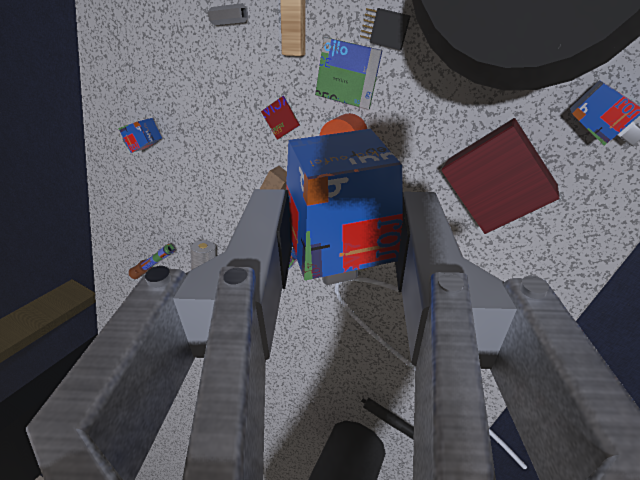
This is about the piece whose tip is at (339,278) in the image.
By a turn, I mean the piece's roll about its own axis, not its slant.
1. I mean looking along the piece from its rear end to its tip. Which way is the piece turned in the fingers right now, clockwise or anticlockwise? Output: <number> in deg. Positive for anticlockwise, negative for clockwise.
19
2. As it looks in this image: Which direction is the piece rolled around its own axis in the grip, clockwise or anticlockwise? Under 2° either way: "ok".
Anticlockwise
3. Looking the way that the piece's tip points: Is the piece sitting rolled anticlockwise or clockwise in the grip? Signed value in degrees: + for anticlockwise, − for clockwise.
19
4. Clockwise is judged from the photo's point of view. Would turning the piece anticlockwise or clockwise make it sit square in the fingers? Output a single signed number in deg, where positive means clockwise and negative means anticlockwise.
19
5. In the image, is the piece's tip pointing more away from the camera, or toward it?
Away
